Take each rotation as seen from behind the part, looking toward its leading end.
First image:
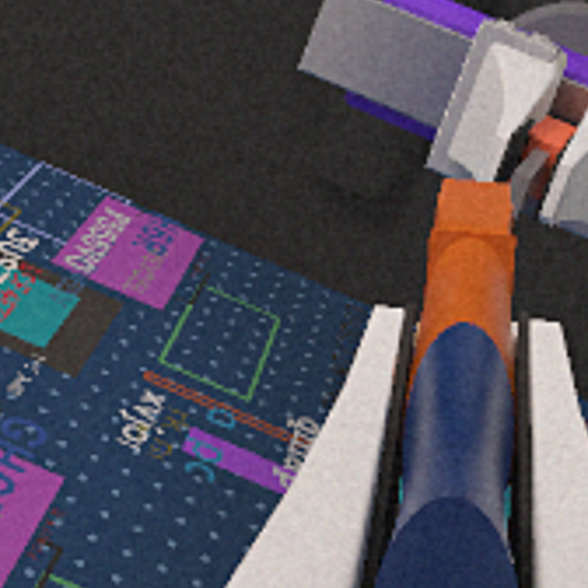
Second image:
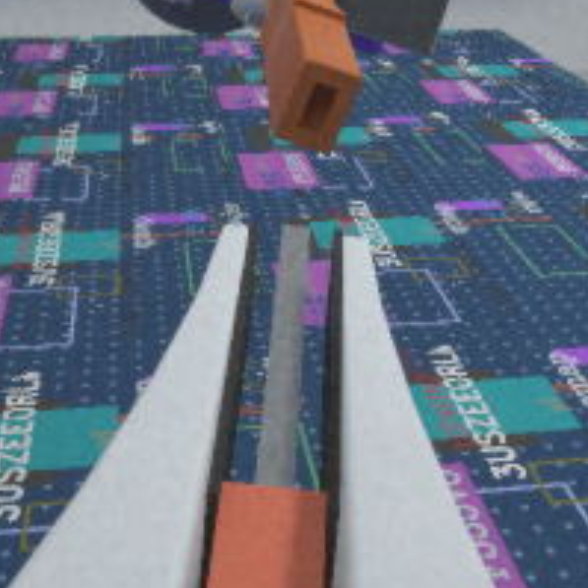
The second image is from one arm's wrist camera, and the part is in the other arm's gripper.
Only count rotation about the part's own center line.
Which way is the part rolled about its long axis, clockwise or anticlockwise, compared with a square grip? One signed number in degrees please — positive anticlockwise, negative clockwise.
0
